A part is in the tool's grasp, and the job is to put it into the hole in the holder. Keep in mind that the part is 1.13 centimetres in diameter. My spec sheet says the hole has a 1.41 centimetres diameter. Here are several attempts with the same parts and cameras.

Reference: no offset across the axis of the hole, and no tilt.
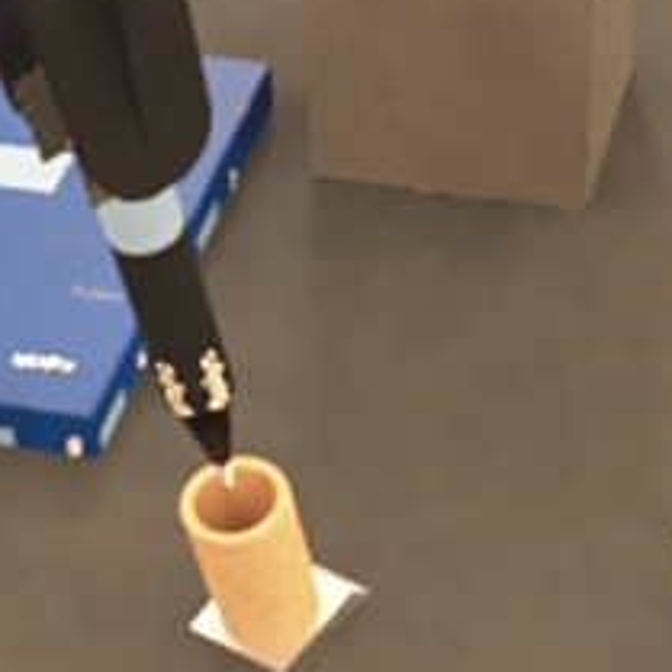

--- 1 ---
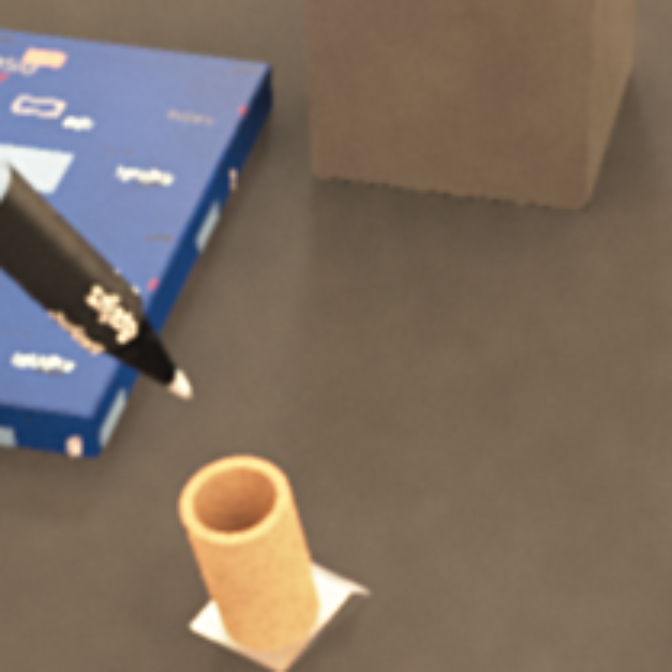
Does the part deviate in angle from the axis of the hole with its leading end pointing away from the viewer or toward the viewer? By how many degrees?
4° away
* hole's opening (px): x=234, y=500
